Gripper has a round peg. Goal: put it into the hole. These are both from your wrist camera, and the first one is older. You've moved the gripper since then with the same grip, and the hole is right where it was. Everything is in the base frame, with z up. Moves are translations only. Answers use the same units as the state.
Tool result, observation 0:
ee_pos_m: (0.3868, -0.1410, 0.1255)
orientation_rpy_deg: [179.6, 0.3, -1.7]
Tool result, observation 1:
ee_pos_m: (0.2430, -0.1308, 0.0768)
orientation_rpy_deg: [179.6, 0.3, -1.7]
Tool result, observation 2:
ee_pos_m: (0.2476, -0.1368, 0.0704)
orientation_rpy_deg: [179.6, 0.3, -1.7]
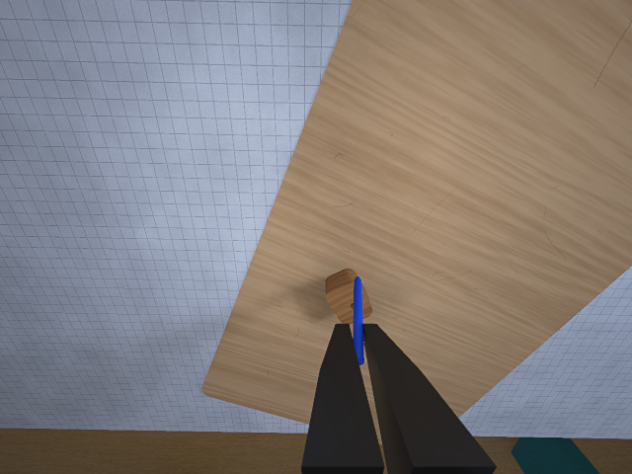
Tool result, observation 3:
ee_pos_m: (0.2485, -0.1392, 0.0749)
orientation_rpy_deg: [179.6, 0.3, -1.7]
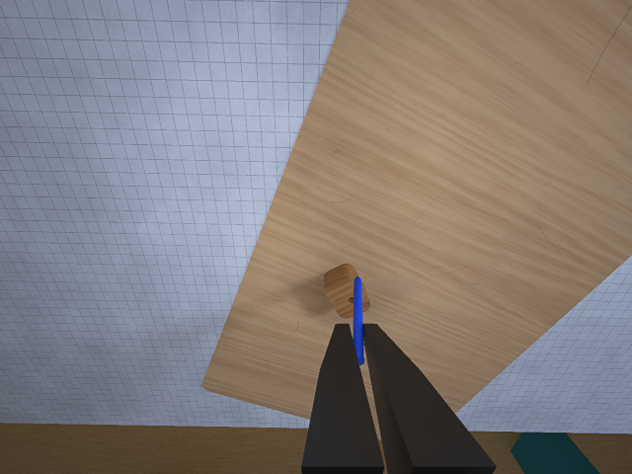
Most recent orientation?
[179.6, 0.3, -1.7]
